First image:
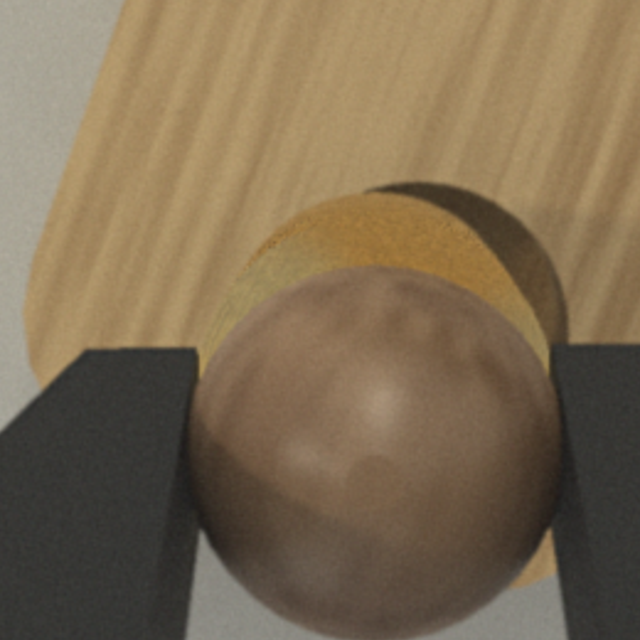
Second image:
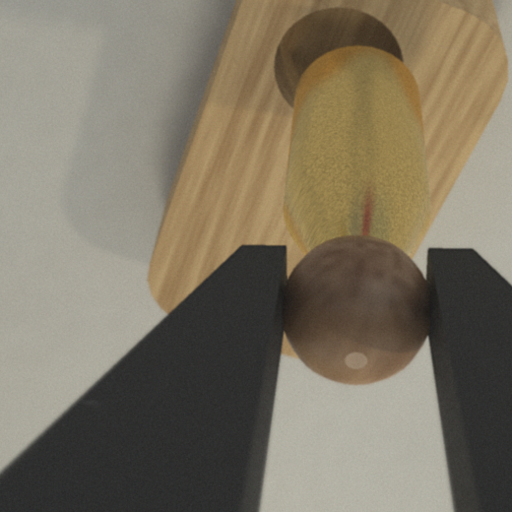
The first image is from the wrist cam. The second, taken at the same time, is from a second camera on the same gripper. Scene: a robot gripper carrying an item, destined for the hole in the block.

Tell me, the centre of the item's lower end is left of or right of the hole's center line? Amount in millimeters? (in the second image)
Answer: right, 3.1 mm
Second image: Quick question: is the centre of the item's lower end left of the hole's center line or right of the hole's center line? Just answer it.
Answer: right
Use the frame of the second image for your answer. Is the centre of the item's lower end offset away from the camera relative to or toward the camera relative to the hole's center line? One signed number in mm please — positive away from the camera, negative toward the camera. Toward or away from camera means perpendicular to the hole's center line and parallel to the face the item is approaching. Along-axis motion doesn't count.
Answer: 0.6
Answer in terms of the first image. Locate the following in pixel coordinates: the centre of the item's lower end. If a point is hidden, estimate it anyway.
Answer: (373, 341)
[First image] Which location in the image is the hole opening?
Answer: (417, 333)
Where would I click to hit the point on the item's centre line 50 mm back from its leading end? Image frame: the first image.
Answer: (374, 453)
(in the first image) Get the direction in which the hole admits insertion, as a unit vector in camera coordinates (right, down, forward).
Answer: [0.04, -0.14, 0.99]
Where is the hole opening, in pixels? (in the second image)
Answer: (338, 69)
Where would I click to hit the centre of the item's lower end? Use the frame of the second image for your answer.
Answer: (357, 102)
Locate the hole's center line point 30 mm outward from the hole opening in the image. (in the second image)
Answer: (335, 167)
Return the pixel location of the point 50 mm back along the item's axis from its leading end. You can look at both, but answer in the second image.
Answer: (356, 309)
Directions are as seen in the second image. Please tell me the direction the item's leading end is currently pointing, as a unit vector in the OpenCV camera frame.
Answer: [0.03, -0.62, 0.78]
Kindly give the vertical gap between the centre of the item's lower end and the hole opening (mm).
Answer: 10.2 mm
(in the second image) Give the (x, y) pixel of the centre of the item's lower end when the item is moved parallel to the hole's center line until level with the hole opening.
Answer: (357, 72)
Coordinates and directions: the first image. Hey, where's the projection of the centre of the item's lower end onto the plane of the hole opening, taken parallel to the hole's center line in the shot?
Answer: (373, 325)
